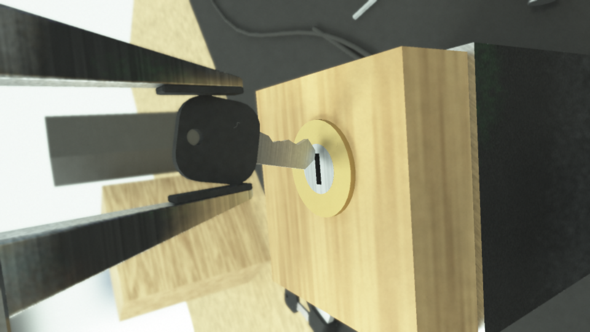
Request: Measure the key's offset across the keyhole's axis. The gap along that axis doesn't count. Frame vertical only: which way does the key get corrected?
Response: Toward the bottom
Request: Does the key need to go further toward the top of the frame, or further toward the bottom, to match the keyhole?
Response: Further toward the bottom
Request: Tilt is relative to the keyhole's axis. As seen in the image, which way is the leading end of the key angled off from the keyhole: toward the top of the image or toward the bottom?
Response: bottom
